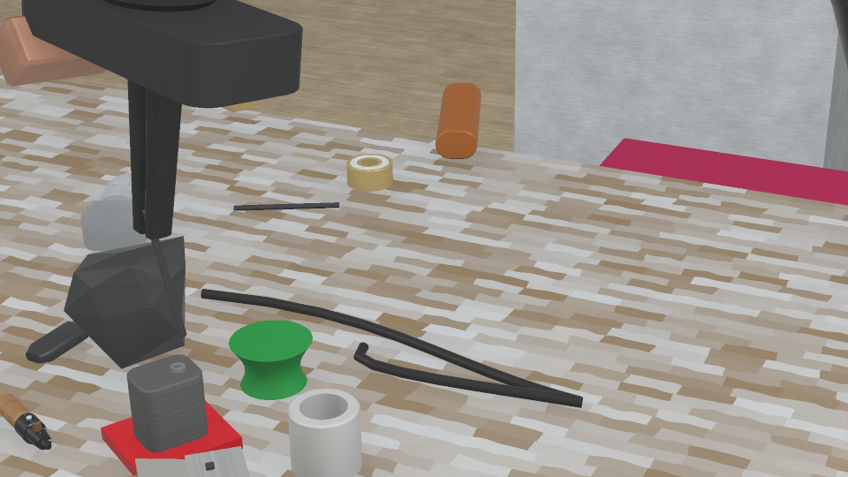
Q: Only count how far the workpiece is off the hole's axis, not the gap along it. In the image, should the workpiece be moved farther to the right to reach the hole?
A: No
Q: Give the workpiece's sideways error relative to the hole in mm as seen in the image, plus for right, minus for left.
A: +3.9 mm
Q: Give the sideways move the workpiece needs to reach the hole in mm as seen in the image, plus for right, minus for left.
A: -3.9 mm
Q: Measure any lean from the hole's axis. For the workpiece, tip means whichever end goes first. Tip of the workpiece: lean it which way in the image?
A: Left
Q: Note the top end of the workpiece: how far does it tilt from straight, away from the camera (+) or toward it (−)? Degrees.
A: -3°
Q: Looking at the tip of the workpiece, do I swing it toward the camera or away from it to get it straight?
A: Toward
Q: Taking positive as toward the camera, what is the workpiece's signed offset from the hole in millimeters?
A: -2.3 mm
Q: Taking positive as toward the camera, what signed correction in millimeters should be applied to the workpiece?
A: +2.3 mm
